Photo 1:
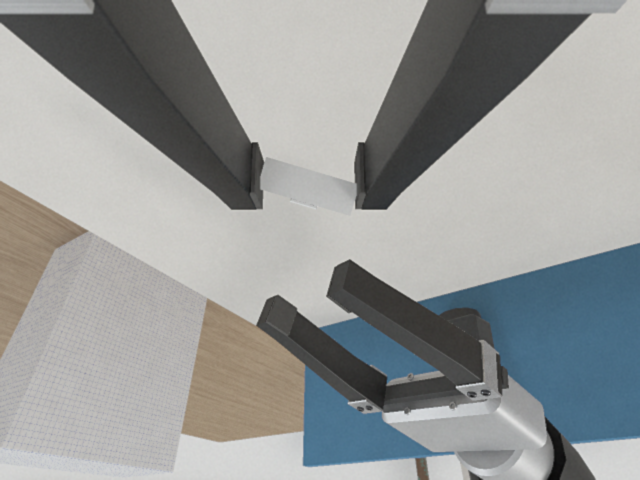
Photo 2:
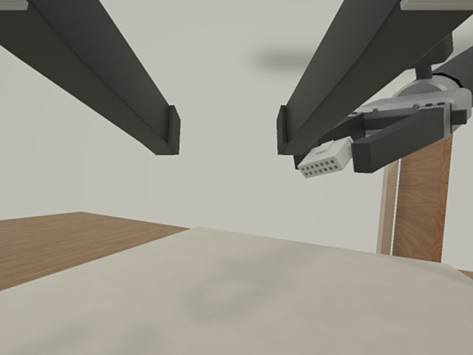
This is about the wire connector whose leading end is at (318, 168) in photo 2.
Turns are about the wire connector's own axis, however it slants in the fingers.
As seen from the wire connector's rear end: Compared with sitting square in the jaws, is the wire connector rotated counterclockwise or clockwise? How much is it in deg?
16° clockwise
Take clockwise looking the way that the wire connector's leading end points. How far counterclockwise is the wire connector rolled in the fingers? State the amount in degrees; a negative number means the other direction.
-16
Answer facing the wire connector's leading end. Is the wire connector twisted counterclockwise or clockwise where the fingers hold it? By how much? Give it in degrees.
16° counterclockwise
